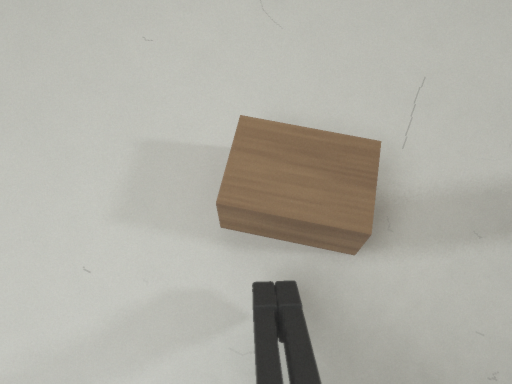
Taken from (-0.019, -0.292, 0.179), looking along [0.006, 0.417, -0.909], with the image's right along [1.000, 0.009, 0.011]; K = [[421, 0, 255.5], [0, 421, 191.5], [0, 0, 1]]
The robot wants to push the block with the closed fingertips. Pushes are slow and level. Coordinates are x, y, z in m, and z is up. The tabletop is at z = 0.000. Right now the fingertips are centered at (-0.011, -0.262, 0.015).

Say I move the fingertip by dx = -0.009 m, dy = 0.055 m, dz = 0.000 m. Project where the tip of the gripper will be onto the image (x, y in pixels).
(252, 170)

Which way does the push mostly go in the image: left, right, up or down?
up

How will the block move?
It slides, and turns clockwise by about 40° (seen from above).
